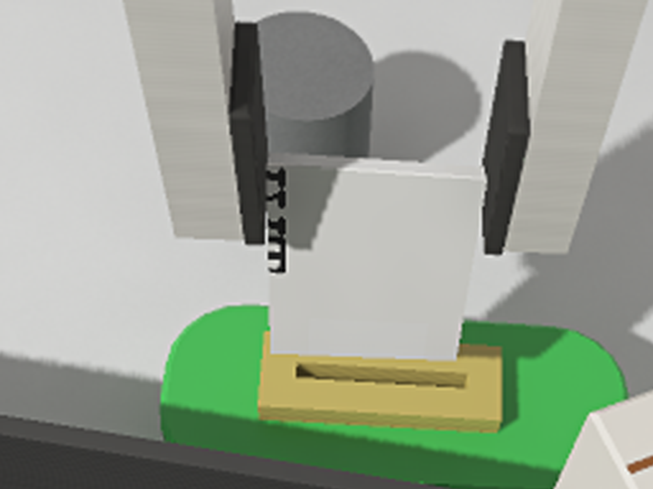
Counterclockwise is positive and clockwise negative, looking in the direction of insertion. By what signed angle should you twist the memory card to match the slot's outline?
-2°
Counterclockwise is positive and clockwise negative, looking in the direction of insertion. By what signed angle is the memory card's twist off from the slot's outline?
+2°
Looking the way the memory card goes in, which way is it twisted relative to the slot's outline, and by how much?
Counterclockwise, 2°
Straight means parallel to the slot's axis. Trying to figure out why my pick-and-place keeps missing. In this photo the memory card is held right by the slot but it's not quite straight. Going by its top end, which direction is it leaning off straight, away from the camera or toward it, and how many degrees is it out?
Away from the camera, 11°
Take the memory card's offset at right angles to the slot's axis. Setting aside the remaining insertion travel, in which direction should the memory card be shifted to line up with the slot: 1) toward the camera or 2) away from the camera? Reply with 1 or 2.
2
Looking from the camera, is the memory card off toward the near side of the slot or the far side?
Near side
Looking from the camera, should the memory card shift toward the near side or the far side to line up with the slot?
Far side
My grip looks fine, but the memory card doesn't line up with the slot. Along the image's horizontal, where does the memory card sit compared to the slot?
To the left of it.
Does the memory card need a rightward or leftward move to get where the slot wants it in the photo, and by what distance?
Rightward, 2.8 mm
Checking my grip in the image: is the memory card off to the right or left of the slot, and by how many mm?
Left, 2.8 mm
